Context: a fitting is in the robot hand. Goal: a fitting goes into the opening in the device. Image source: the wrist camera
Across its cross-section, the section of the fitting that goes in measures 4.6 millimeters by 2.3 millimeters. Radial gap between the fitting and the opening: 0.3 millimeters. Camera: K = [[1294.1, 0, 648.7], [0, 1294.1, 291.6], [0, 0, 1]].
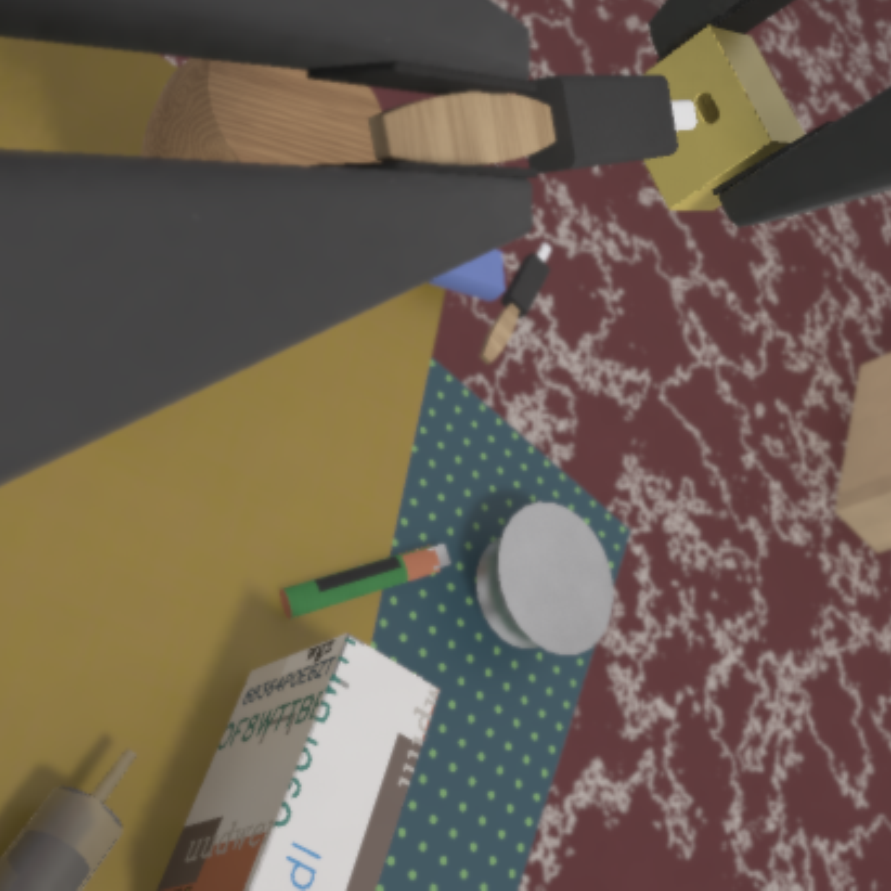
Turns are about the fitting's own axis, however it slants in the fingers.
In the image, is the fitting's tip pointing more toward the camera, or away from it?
Away
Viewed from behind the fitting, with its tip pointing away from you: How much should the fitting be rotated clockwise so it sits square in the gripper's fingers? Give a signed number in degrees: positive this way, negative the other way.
7
